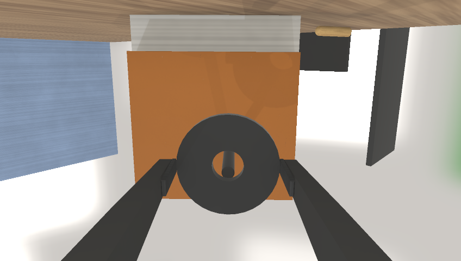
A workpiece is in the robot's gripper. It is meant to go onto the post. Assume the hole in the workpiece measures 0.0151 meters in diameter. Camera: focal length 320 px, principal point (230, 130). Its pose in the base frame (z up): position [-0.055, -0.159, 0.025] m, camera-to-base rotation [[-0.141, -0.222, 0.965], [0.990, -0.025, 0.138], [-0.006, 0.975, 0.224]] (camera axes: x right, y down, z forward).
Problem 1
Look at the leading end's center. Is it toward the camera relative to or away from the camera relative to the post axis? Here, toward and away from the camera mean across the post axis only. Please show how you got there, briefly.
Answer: Leading end at (228, 163), post at (228, 173)
Gap along the axis ≈ 1.3 mm
Pushed straight on, it lands at (228, 162)
Its miss has a component of 10.9 px toward the camera
Scale that way ≈ 1.93 px/mm
Offset = 10.9 / 1.93 = 5.6 mm
=> toward
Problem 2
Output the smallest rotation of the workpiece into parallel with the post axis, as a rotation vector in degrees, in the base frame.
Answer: [0, 2, -2]
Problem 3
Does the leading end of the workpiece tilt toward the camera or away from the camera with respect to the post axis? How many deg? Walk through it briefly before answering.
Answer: If it were straight, the workpiece would be seen about 19° from end-on
It's seen about 17° from end-on
Its tail end leans 19 - 17 = 2° toward the camera, so its leading end points away from the camera
=> 2° away
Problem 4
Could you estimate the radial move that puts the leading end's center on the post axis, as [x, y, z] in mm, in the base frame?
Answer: [0.0, -0.1, 5.6]
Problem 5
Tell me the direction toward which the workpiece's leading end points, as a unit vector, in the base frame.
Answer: [0.98, 0.19, 0.03]
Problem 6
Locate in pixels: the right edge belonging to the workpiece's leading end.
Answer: (278, 166)
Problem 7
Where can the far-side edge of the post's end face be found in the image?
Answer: (227, 178)
